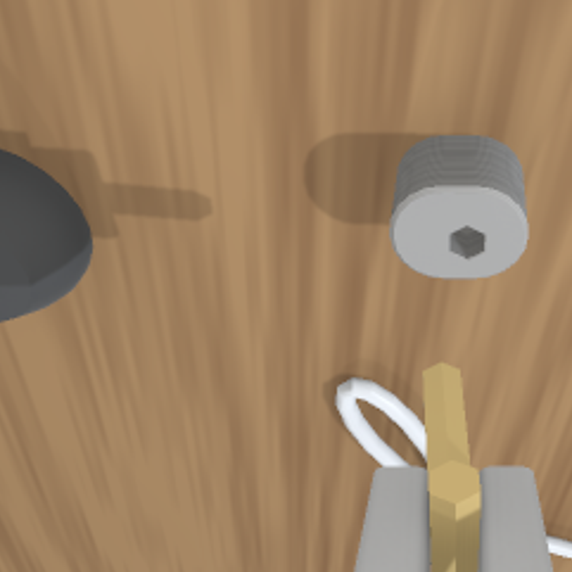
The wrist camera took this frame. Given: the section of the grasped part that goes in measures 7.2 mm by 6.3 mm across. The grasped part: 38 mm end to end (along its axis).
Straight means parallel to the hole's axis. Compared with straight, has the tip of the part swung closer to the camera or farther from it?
farther
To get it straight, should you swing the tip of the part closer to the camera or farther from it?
closer
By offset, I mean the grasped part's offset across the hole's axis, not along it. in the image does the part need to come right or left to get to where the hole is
right
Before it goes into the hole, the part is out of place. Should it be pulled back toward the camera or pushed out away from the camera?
Pulled back
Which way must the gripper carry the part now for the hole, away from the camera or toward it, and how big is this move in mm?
Toward the camera, 4.7 mm.
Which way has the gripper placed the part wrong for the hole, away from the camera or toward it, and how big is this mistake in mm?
Away from the camera, 4.7 mm.
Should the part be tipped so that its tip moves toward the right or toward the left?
Its tip should move toward the right.
